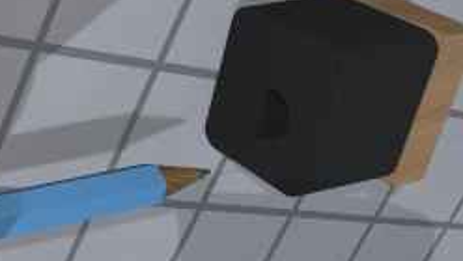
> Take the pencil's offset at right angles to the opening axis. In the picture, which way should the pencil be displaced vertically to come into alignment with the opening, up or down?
Up
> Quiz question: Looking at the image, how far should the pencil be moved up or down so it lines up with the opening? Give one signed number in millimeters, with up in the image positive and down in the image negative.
+9.8 mm
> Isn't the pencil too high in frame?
No
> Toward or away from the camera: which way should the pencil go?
Toward the camera
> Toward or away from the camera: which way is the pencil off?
Away from the camera
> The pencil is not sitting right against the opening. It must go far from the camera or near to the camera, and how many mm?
Near to the camera, by 4.4 mm.
